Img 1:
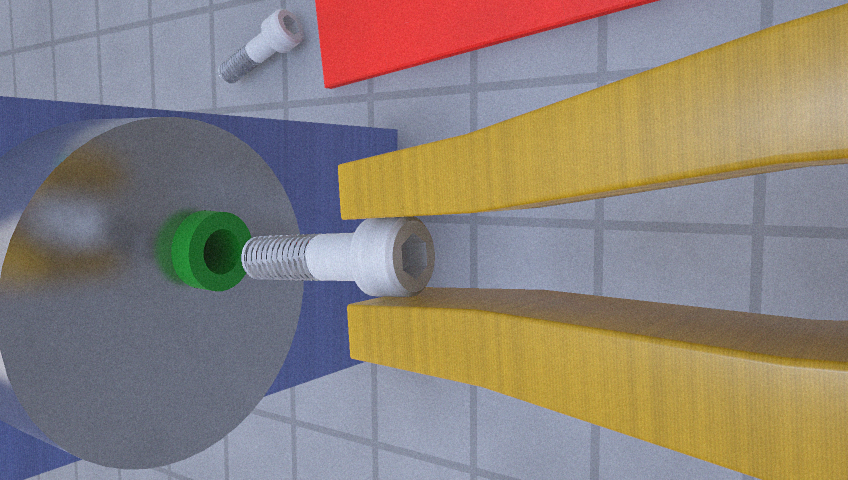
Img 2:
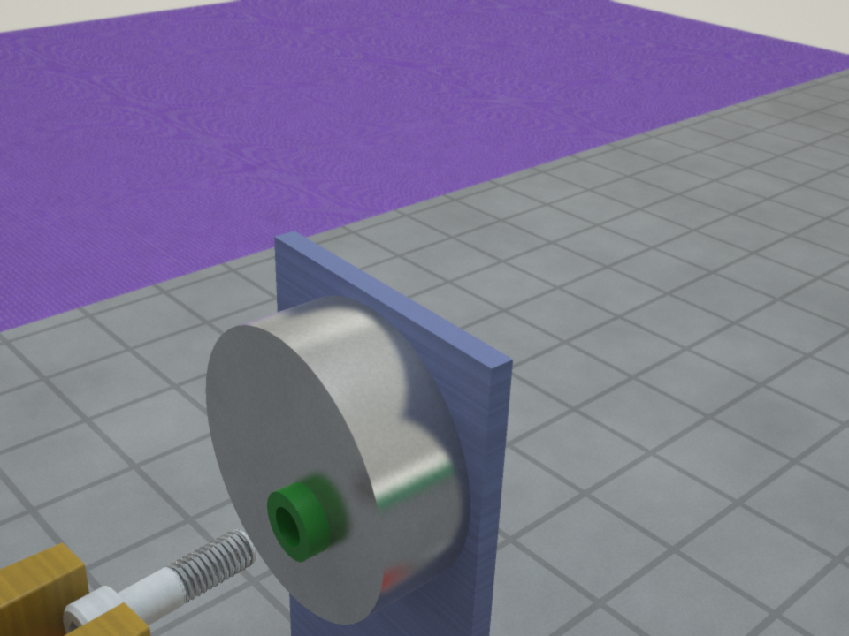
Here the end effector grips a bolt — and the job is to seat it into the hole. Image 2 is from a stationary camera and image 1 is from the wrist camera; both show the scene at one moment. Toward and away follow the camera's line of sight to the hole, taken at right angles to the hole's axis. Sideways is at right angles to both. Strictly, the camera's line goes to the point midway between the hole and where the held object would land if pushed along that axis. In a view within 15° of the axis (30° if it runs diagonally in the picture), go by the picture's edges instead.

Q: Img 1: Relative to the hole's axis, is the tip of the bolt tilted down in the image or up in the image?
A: Down
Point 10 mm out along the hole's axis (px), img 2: [244, 547]
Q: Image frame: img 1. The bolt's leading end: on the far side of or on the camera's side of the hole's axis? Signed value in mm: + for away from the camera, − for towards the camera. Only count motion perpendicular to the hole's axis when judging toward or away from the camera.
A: 0
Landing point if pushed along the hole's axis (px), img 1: [221, 253]
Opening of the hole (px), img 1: [222, 251]
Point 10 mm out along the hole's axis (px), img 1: [258, 256]
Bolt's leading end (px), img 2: [244, 546]
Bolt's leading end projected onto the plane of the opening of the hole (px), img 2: [286, 525]
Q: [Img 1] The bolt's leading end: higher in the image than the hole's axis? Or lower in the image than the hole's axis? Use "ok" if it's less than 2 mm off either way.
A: ok
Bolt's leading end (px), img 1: [257, 257]
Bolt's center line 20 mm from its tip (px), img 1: [340, 256]
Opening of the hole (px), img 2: [287, 526]
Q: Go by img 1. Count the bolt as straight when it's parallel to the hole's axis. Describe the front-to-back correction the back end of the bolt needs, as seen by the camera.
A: Leaning away from the camera
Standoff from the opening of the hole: 10 mm
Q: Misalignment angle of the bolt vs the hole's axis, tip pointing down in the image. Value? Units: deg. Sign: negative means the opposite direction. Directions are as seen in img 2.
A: -4
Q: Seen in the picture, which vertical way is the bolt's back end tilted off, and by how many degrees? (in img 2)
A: Down, 4°
